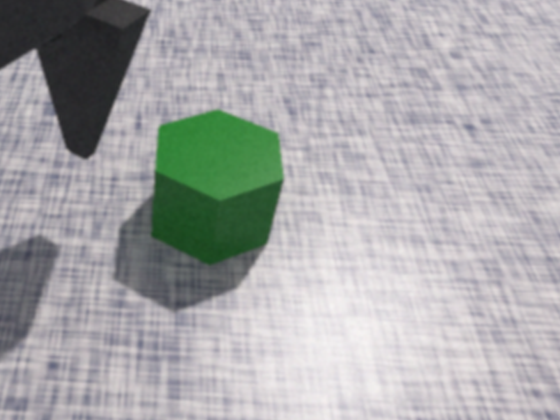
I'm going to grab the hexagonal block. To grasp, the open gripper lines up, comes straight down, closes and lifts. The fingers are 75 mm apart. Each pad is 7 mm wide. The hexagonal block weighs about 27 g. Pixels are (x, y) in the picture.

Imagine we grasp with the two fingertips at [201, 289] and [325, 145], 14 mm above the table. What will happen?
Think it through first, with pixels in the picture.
Way in: clear.
The fingers overlap it by 13 mm from their tips.
They meet a corner or a slope.
That's too steep for friction to hold.
Answer: It slips out as the fingers close.
